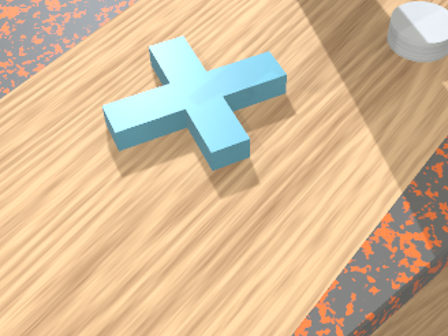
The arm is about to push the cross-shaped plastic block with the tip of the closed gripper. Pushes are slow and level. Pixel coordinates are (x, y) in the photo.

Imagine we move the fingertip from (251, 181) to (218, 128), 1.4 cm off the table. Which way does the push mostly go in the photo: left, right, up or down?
up

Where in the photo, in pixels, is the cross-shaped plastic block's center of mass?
(196, 99)

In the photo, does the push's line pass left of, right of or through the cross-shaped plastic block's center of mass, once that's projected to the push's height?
Through it

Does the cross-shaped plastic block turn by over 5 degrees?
No
